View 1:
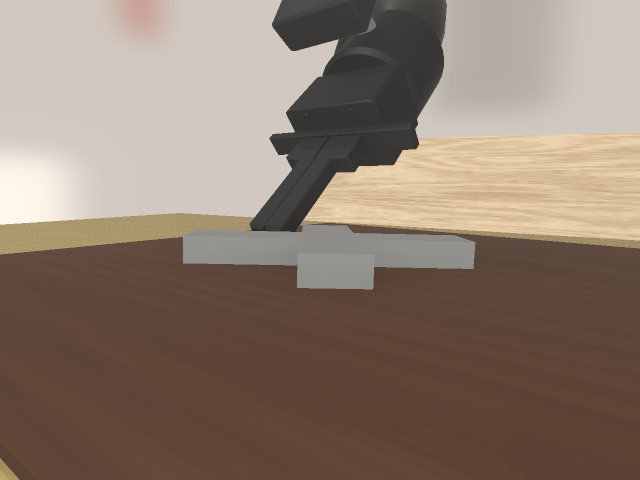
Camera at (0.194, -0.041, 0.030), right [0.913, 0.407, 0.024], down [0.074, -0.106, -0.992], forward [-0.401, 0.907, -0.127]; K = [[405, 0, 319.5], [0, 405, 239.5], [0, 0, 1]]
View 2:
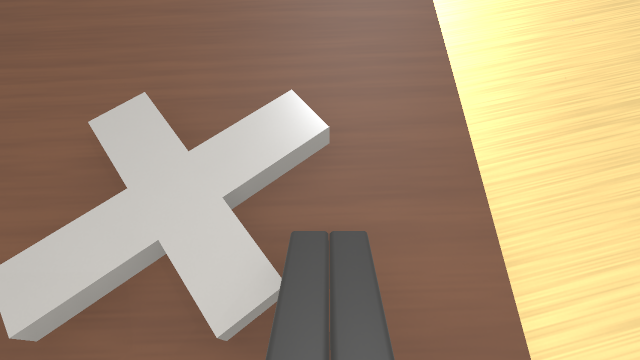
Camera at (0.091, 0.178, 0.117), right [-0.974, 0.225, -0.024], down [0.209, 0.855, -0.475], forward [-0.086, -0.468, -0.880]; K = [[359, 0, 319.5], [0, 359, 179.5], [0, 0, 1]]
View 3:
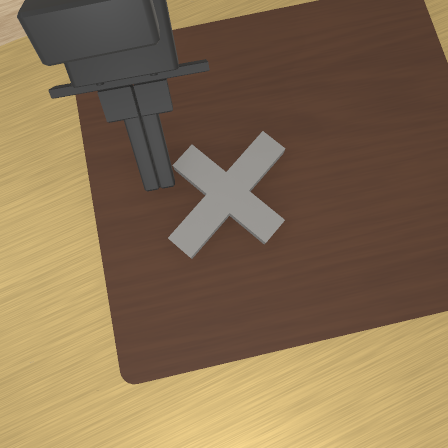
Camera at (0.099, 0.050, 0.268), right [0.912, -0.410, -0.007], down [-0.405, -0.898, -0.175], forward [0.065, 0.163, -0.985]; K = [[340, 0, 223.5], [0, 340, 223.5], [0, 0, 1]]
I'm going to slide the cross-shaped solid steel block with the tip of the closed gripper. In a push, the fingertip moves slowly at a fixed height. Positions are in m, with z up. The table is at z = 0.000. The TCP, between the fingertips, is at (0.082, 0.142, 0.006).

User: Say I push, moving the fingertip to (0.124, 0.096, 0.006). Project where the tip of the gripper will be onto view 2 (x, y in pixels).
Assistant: (191, 152)

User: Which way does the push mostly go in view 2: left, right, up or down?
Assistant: left

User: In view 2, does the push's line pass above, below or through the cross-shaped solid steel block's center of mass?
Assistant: Above it

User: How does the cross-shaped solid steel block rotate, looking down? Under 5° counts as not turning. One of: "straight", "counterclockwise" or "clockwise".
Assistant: counterclockwise
